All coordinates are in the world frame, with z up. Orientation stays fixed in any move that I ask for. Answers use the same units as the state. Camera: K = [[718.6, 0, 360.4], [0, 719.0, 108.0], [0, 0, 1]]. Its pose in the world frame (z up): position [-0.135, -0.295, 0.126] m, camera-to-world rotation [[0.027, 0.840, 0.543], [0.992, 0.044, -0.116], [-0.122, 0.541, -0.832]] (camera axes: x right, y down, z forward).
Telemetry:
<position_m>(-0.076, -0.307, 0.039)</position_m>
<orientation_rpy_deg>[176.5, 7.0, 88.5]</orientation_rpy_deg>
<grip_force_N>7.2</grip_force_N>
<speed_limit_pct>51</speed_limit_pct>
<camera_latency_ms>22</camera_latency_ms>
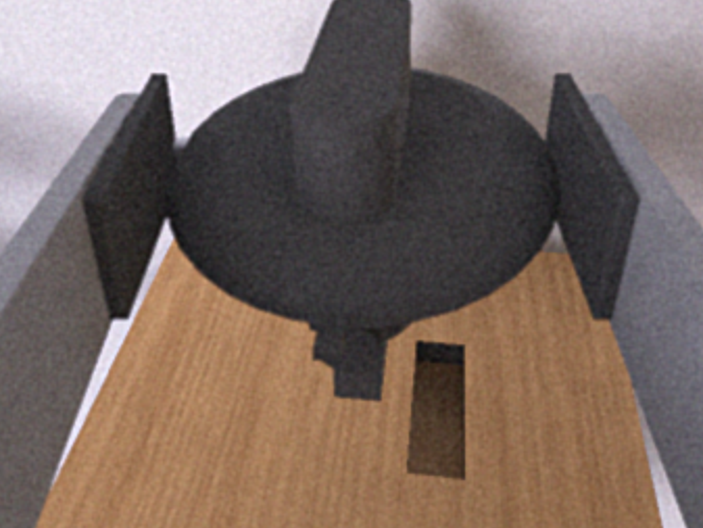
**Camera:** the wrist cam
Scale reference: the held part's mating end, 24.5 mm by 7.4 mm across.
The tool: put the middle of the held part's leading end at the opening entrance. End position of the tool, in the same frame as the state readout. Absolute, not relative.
(-0.063, -0.294, 0.041)
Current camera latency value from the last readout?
22 ms
